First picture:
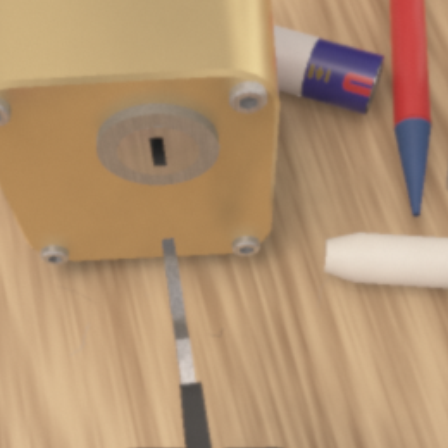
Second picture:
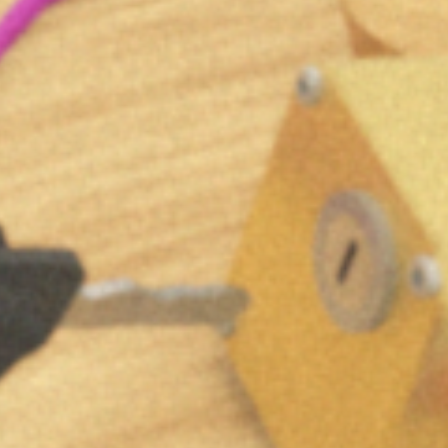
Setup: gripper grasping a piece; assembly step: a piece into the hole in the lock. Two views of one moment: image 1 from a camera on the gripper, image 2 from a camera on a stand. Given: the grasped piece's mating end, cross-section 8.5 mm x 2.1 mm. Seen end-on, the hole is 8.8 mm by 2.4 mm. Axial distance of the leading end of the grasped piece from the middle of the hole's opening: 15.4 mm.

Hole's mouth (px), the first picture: (158, 151)
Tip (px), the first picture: (168, 243)
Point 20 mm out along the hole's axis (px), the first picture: (159, 253)
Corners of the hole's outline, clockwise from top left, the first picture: (148, 137), (162, 136), (167, 165), (153, 166)
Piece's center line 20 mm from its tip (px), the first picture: (181, 337)
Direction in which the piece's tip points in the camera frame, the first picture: [-0.13, -0.81, 0.57]
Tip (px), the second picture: (246, 301)
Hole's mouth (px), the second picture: (347, 262)
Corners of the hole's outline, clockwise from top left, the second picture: (352, 235), (359, 246), (342, 289), (335, 277)
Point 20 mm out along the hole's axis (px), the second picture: (224, 273)
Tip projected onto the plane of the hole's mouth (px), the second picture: (340, 292)
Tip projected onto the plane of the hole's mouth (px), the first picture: (166, 168)
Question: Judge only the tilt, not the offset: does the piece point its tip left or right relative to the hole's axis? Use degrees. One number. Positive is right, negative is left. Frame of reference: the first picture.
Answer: -5
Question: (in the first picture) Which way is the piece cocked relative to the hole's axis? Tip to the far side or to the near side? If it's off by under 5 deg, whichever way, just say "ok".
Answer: Far side
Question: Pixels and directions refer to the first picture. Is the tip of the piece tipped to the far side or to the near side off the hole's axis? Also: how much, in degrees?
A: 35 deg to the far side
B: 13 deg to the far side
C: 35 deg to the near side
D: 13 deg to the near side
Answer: B
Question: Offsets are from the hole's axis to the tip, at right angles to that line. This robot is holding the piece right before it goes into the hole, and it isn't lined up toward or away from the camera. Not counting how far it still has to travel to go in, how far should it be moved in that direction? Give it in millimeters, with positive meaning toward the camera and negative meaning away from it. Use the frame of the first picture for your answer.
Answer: +5 mm
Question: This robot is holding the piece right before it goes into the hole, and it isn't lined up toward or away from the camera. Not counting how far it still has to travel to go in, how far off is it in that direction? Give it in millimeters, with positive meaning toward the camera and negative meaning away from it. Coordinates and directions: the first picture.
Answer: -5 mm
